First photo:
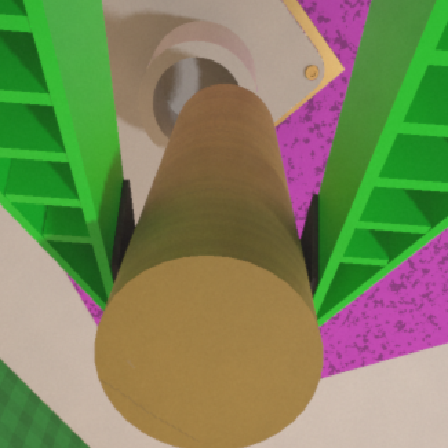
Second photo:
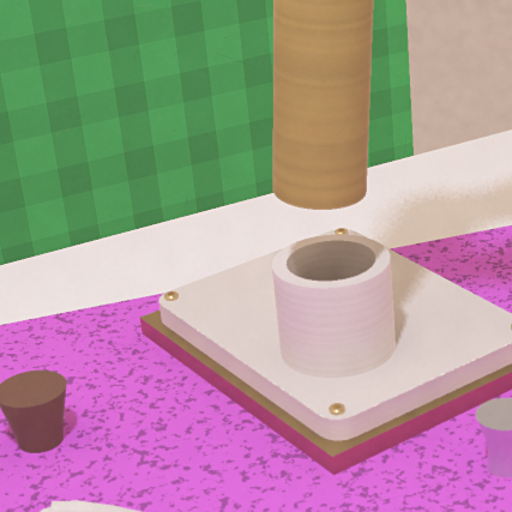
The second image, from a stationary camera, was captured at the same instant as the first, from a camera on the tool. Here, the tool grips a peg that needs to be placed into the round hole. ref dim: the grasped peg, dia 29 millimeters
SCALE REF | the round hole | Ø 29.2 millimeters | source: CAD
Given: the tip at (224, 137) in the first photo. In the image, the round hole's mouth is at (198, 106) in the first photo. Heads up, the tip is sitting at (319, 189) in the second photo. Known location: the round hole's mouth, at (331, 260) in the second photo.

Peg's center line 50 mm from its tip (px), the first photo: (221, 189)
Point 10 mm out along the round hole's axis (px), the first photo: (196, 115)
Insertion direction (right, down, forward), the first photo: [0.02, -0.60, 0.80]
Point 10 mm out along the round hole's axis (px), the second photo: (328, 232)
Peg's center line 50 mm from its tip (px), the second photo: (322, 34)
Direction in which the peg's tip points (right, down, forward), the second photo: [-0.05, 0.88, 0.47]
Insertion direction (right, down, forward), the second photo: [0.05, 0.88, 0.47]
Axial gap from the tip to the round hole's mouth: 29.1 mm
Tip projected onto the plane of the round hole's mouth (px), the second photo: (326, 273)
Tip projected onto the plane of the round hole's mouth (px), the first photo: (226, 108)
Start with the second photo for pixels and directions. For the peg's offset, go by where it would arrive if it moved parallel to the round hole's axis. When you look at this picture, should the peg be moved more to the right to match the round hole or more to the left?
right
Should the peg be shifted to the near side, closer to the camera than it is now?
No
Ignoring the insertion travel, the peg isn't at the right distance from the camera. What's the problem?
It's too close to the camera.
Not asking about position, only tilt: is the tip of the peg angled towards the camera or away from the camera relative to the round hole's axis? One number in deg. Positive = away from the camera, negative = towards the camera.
0.8
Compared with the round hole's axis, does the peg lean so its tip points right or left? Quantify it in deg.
Left, 5.4°
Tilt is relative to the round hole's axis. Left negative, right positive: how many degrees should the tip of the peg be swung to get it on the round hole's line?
5.4°
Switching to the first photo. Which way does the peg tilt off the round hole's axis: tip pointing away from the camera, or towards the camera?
Away
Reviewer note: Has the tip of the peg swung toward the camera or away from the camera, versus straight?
The tip has swung 5.4° away from the camera.
